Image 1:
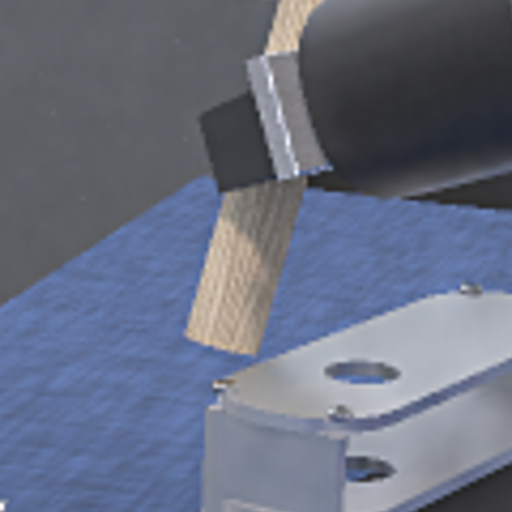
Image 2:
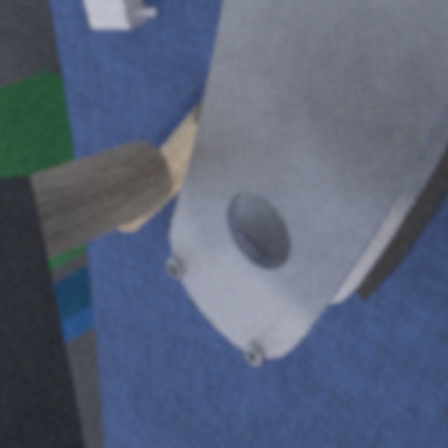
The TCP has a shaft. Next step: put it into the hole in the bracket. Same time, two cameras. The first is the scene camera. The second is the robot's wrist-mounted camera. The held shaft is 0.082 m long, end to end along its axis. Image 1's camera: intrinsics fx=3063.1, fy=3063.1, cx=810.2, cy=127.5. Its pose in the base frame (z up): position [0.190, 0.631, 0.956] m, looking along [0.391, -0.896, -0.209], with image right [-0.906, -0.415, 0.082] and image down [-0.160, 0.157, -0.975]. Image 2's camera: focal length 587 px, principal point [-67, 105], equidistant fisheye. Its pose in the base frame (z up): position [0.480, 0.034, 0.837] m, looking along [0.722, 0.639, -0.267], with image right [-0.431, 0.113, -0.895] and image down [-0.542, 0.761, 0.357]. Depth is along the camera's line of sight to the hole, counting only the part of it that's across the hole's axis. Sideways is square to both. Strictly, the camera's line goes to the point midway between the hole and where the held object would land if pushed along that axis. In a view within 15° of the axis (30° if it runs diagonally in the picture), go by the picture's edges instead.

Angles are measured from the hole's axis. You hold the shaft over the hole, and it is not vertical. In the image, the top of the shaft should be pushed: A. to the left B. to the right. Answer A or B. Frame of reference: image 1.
A

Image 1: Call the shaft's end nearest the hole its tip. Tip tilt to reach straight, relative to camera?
11° away from the camera.

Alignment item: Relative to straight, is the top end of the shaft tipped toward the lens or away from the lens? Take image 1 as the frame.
The top end is tipped 11° away from the lens.

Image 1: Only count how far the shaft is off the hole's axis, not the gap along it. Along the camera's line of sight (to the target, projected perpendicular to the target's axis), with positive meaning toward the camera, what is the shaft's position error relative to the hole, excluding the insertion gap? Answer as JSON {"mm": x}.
{"mm": -7.9}
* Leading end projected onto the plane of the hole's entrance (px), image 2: [152, 171]
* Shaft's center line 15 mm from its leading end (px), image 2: [95, 195]
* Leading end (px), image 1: [221, 345]
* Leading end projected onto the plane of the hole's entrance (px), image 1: [220, 356]
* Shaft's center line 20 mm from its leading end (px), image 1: [248, 251]

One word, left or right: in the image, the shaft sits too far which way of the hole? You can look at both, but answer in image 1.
left
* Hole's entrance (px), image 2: [257, 232]
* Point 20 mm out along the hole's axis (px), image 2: [177, 288]
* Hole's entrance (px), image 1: [362, 372]
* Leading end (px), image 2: [143, 176]
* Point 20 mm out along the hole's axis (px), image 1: [367, 278]
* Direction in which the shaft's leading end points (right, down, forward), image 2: [0.85, -0.17, 0.50]
